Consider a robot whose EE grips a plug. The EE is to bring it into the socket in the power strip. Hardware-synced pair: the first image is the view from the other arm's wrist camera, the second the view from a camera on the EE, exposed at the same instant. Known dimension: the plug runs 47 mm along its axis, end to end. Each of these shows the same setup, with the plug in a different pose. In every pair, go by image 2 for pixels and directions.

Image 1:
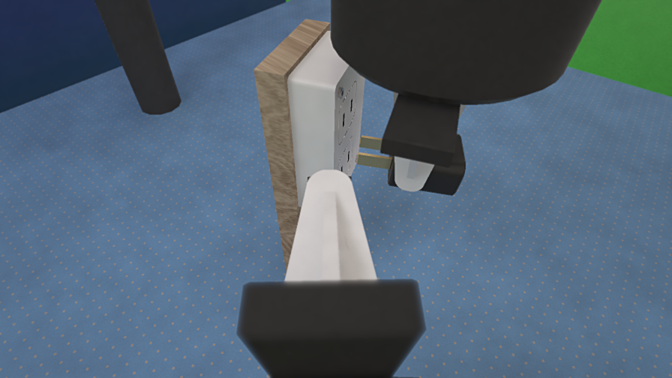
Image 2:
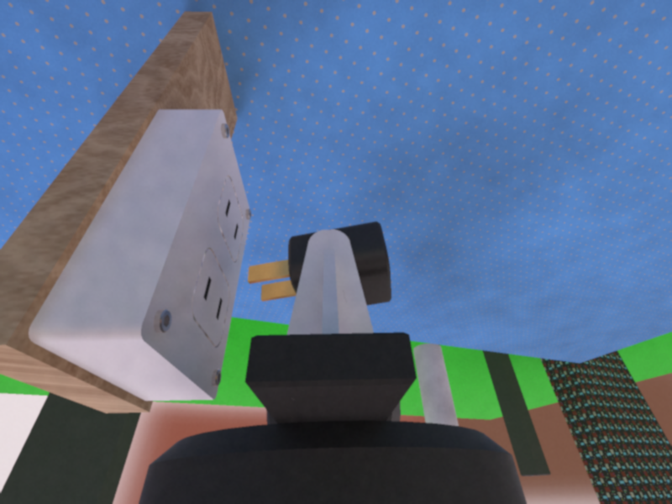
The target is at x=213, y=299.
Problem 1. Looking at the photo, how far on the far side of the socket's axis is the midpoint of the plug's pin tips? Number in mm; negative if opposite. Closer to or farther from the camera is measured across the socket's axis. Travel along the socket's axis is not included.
+15

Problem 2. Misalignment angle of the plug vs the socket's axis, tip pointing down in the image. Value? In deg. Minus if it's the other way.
+9

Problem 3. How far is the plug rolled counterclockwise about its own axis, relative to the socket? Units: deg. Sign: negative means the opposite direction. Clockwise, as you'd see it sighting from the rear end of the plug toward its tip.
0

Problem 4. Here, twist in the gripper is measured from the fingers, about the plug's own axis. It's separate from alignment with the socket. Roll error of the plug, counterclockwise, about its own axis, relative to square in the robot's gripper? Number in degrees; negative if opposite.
0

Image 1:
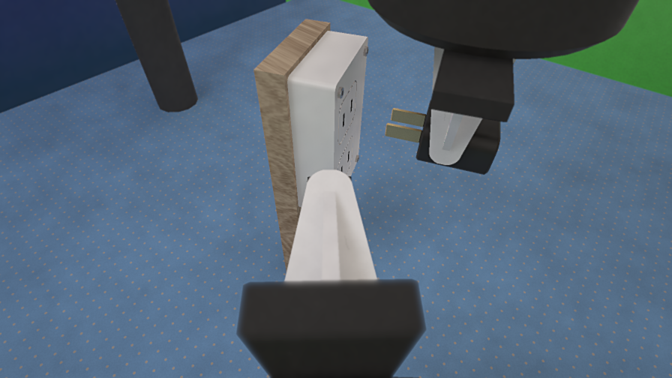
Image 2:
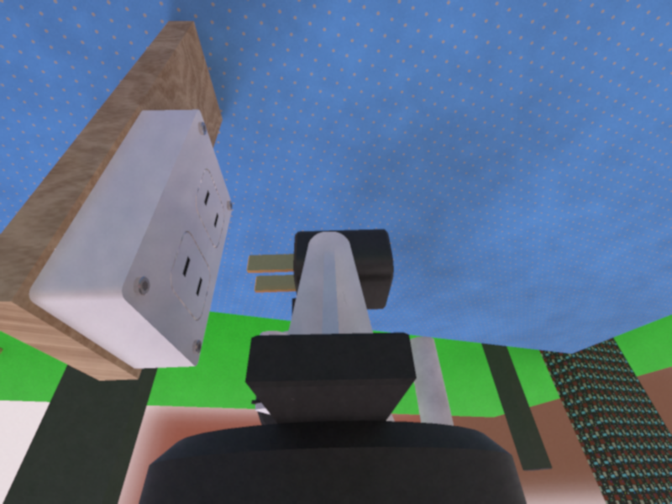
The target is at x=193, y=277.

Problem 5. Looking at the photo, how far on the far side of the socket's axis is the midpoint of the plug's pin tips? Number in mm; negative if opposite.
0

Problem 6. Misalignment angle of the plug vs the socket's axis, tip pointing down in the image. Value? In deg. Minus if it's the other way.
0

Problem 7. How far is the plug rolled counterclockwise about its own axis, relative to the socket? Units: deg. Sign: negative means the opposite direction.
0

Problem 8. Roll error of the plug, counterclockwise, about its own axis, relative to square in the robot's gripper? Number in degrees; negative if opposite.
0

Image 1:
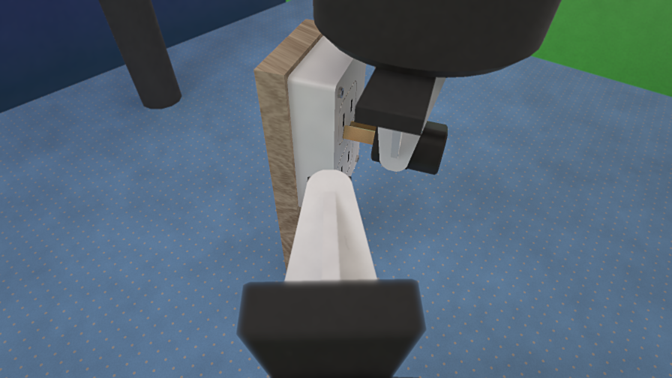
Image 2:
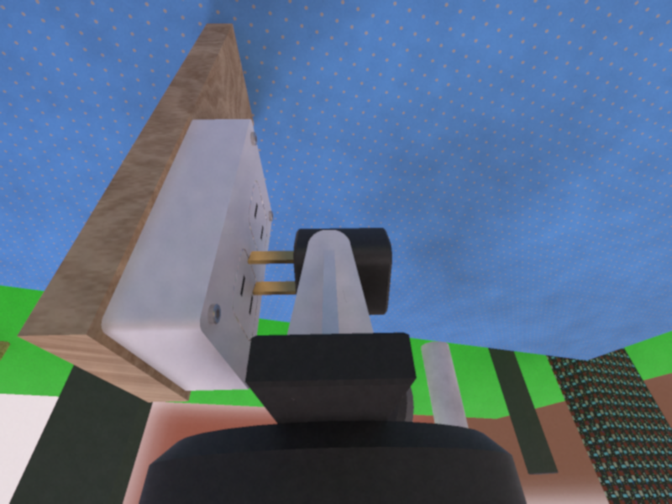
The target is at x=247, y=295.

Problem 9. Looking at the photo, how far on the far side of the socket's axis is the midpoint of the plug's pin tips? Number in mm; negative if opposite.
+5

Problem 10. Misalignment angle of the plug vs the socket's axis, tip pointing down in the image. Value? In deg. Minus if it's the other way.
0

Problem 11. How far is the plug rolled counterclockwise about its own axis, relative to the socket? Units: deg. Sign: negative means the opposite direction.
-24

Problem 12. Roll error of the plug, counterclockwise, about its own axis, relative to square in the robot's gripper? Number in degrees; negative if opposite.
-24

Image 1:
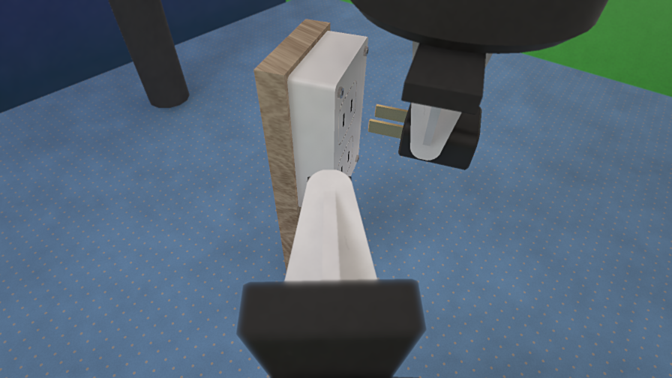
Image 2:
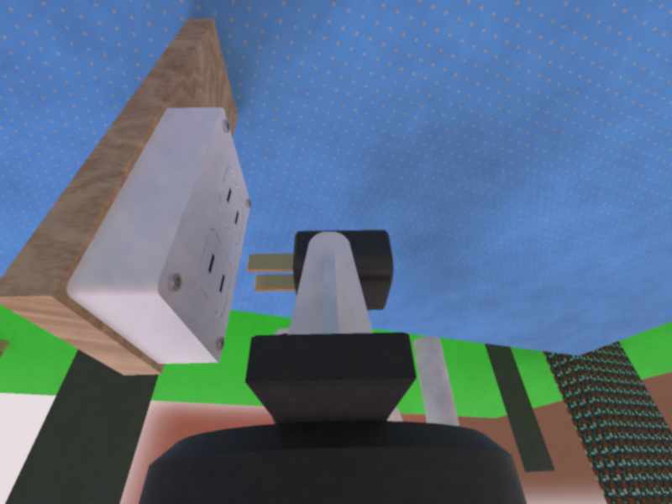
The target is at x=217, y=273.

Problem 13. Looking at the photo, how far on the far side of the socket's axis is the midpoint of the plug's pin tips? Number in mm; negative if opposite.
0

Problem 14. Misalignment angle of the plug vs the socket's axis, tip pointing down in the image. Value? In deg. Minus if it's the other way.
0

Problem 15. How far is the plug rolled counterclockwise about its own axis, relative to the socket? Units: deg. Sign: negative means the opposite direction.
0

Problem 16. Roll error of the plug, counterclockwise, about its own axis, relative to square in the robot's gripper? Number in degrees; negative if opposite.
0

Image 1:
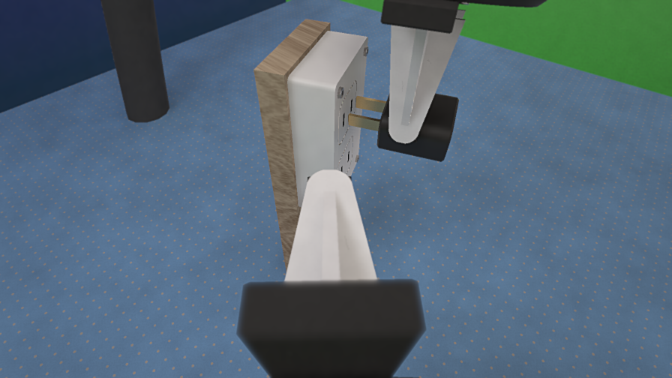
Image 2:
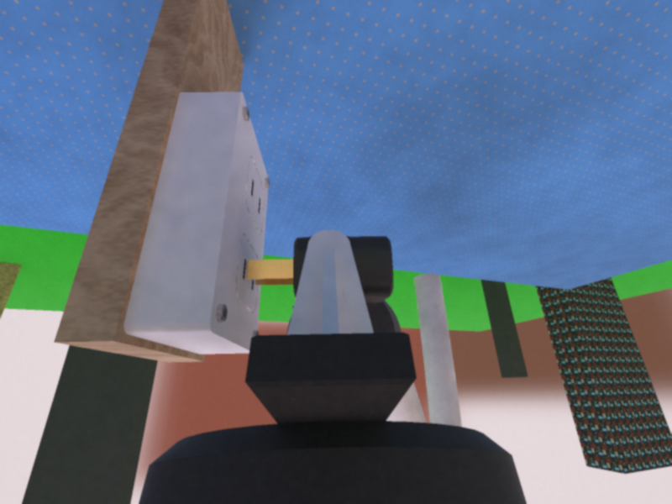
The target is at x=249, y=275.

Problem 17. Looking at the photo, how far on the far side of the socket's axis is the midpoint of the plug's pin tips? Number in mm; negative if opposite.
-2

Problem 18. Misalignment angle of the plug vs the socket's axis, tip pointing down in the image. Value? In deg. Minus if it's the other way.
0

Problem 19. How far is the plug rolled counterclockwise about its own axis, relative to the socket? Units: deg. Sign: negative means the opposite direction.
+9

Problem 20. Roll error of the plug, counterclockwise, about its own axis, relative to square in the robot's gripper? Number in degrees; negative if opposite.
+23

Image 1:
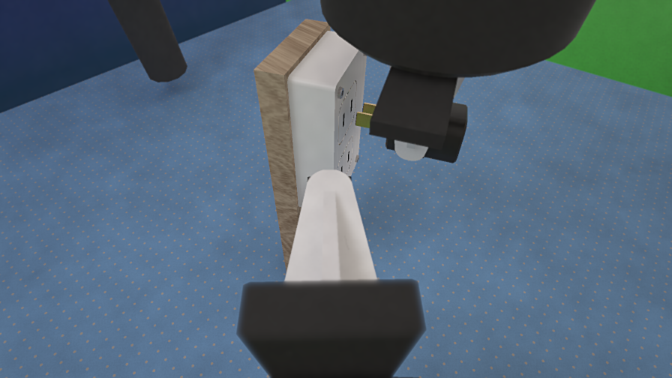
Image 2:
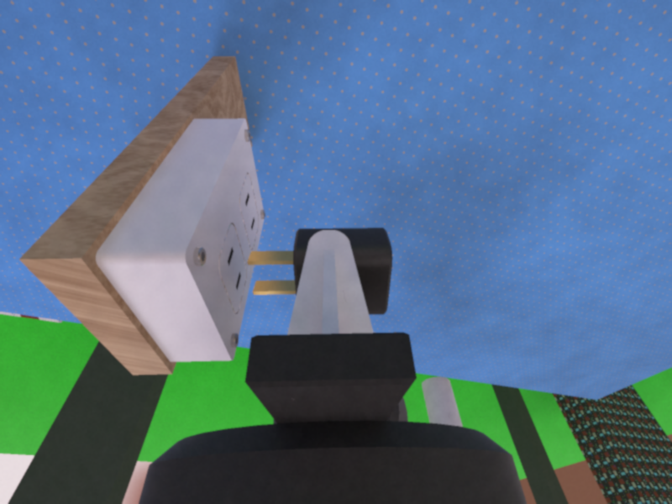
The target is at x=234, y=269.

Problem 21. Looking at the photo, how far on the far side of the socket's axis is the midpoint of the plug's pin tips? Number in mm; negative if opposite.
0

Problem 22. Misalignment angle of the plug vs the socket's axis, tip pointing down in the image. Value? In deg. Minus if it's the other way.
0

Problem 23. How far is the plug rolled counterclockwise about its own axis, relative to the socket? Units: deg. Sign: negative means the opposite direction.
-12

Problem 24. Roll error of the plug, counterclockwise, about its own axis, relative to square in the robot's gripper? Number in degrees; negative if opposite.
-21
